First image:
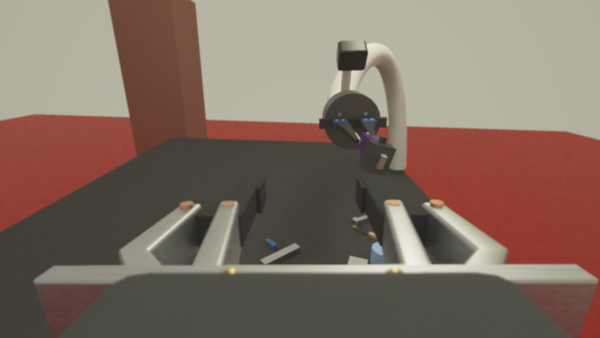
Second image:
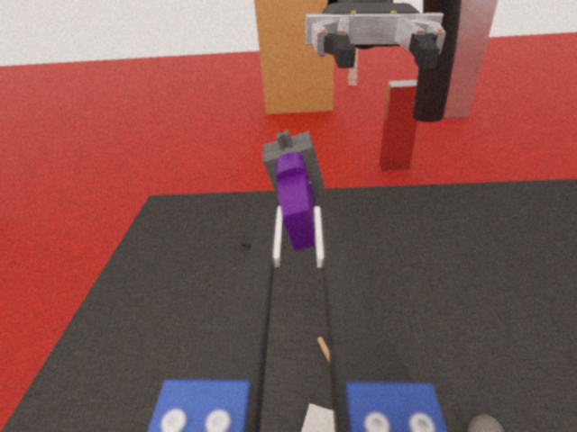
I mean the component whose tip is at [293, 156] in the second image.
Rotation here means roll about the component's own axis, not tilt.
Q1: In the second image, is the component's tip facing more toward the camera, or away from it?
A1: away
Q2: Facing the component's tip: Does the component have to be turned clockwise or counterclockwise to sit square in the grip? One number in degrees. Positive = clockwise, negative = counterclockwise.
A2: -16.6
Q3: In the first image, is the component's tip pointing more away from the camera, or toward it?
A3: toward
